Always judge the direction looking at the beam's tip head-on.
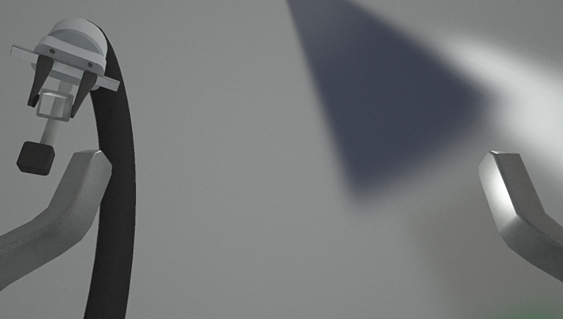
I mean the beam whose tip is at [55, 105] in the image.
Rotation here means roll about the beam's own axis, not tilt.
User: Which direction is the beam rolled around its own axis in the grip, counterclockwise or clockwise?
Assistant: counterclockwise

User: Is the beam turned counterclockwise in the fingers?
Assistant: yes
